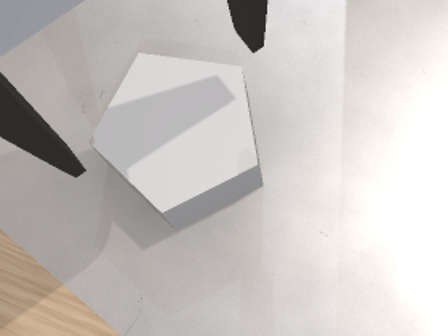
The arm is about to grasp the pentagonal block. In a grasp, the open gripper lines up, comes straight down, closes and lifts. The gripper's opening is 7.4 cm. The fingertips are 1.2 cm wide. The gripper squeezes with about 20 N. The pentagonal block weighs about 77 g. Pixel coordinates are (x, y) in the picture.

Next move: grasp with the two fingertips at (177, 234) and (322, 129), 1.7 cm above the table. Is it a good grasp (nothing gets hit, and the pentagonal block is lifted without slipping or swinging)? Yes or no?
No
